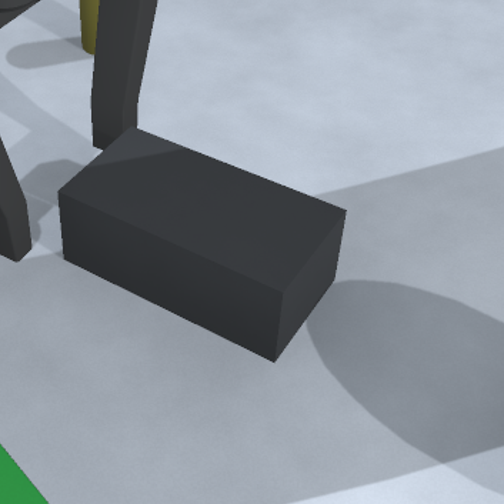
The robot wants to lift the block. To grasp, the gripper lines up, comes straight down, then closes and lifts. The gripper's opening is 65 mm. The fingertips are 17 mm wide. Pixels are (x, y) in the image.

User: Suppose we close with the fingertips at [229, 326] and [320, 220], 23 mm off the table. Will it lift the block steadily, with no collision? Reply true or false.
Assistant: true
